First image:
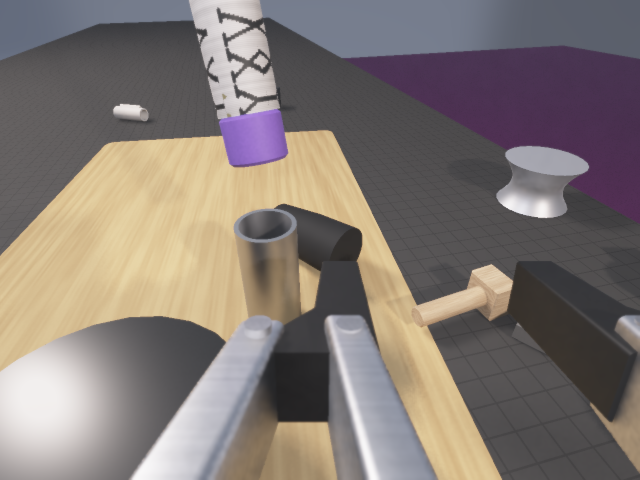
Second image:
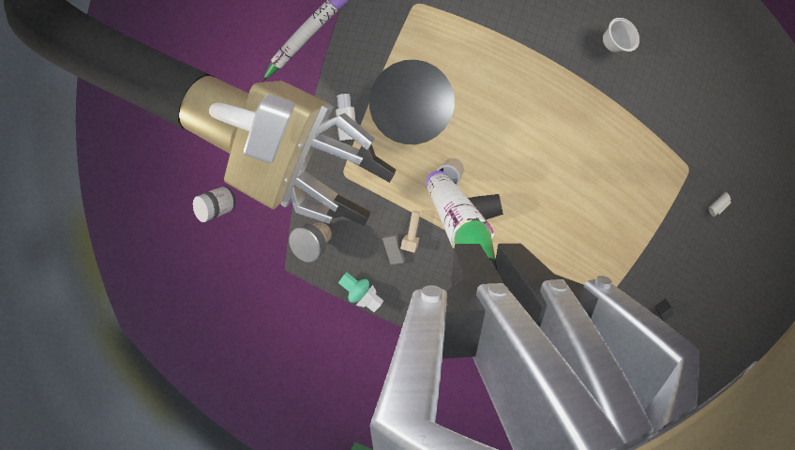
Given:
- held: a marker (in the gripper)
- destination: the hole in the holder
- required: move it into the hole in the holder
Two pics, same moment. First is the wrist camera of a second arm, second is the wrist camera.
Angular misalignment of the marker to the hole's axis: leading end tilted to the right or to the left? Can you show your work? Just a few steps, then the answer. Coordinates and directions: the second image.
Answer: Leading end at (437, 182)
50 mm back along its center line: (448, 199)
If it were straight, that would be at (424, 198)
The difference has a component of 23.8 px to the right
At about 1.66 px/mm, that's 23.8 / 1.66 = 14.3 mm
Its rear end leans asin(14.3 / 50) = 17° that way, so its leading end points to the left
=> left

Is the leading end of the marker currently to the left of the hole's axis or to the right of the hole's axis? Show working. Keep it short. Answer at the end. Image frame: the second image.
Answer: Leading end at (437, 182), hole at (447, 177)
Gap along the axis ≈ 25.4 mm
Pushed straight in, it lands at (442, 176)
Its miss has a component of 4.8 px to the left
Scale that way ≈ 1.18 px/mm
Offset = 4.8 / 1.18 = 4.1 mm
=> left

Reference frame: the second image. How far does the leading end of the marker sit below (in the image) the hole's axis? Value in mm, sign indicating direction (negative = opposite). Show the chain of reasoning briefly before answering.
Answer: Leading end at (437, 182), hole at (447, 177)
Gap along the axis ≈ 25.4 mm
Pushed straight in, it lands at (442, 176)
Its miss has a component of 1.4 px toward the top of the picture
Scale that way ≈ 1.16 px/mm
Offset = 1.4 / 1.16 = 1.2 mm
=> -1.2
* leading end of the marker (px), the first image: (259, 161)
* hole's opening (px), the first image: (265, 224)
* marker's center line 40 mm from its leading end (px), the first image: (227, 12)
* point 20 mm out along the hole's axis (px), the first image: (259, 171)
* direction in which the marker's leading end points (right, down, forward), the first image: [0.16, 0.93, 0.34]
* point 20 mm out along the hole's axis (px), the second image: (443, 182)
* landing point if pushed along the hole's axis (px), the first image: (267, 230)
